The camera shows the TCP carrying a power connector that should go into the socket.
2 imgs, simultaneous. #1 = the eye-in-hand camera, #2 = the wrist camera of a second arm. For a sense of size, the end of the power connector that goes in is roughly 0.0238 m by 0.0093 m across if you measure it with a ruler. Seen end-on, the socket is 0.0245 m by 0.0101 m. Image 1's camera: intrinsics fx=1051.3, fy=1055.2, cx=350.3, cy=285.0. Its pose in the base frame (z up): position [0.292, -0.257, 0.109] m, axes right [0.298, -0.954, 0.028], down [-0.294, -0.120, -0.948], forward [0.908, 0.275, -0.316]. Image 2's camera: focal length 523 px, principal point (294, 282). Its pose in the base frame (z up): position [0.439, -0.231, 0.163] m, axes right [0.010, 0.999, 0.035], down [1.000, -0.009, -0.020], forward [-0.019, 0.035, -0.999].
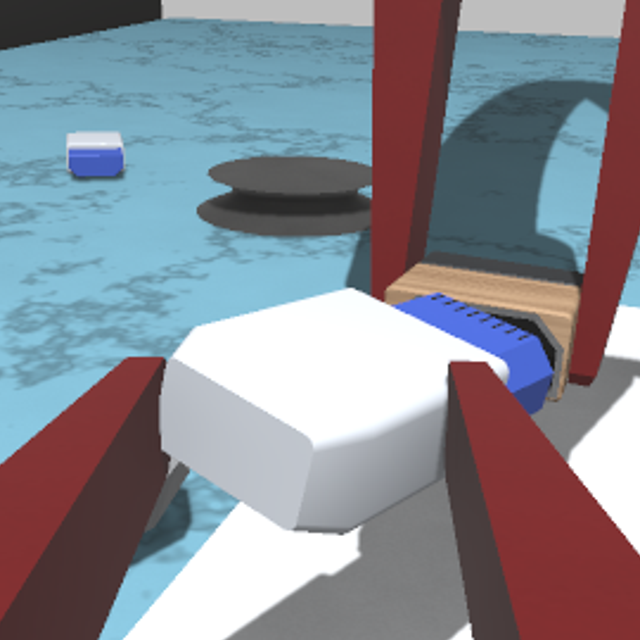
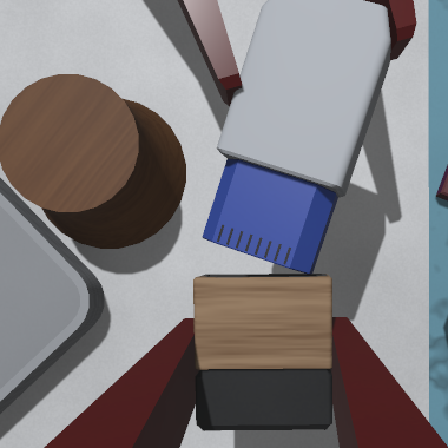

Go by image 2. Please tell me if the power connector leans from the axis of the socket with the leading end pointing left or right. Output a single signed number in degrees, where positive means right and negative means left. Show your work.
Leading end at (255, 256)
50 mm back along its center line: (333, 19)
If it were straight, that would be at (252, 6)
The difference has a component of 80.7 px right
At about 4.98 px/mm, that's 80.7 / 4.98 = 16.2 mm
Its back end leans asin(16.2 / 50) = 19° that way, so its leading end points left
Answer: -19
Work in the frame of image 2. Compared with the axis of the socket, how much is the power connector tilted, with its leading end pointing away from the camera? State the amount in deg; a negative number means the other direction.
1
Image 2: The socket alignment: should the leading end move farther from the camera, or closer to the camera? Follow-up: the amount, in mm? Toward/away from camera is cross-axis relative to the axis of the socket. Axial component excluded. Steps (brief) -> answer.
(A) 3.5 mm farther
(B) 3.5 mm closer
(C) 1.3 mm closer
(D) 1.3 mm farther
Image 2: leading end at (255, 256), socket at (264, 275)
Image 1: leading end at (479, 343), socket at (471, 344)
Let g be the gap along the axis, d the offset away from image 2's camera, and s the offset to the right in image 2
s ≈ -1.8 mm
In image 2 it looks 4.0 mm out along the axis: 1.0 g + 0.05 d = 4.0
In image 1 it looks -0.6 mm out along the axis: 0.32 g + 0.81 d + 0.49 s = -0.6
Solving: g = 4.1 mm, d = -1.3 mm
Answer: D
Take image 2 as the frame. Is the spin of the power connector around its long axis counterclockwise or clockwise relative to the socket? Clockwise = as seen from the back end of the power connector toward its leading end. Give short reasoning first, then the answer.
Across its leading end, its midline runs from (203, 238) to (309, 274)
Matched to the socket, that would run from (200, 237) to (309, 274)
So it's rolled about 10° clockwise
Answer: Clockwise
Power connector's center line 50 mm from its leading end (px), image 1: (244, 435)
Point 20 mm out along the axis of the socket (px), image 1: (442, 384)
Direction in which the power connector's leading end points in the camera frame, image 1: [0.59, -0.15, 0.80]
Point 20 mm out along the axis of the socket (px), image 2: (263, 179)
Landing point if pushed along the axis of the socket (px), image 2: (255, 275)
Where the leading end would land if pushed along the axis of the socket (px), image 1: (484, 336)
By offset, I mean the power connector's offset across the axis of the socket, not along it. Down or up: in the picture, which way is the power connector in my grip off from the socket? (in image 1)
up
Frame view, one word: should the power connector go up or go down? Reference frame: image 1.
down
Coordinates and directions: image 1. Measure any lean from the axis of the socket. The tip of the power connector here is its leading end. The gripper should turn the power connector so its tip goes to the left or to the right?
So the tip goes to the left.
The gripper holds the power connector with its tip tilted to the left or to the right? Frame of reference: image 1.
The tip is tilted to the right.
